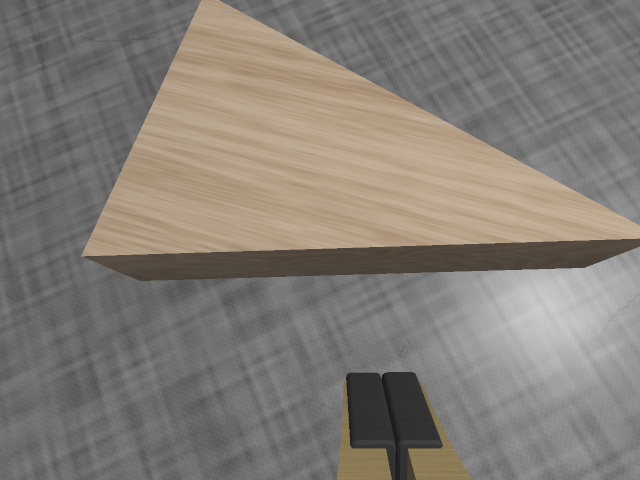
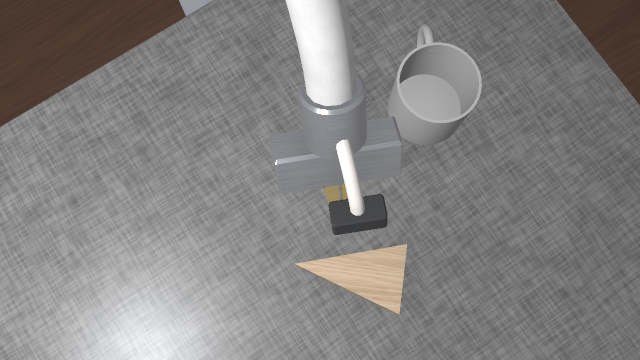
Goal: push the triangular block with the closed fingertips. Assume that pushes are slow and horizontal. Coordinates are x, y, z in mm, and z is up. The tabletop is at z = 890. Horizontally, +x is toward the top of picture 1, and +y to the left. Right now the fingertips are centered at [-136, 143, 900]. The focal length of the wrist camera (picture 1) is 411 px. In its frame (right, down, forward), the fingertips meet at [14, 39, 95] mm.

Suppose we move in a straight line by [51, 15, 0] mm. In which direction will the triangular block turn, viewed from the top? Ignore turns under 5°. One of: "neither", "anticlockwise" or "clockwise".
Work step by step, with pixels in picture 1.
The push goes from [380, 409] to [315, 205].
In picture 1, it goes mostly up.
The center of mass is at [307, 175]. Projected to the push's height, it's at [308, 181].
The push's line passes through the center of mass.
Pushing up, through the center of mass, slides it with almost no turn.
Answer: neither

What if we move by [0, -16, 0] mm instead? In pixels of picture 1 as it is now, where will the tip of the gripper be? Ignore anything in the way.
[449, 410]
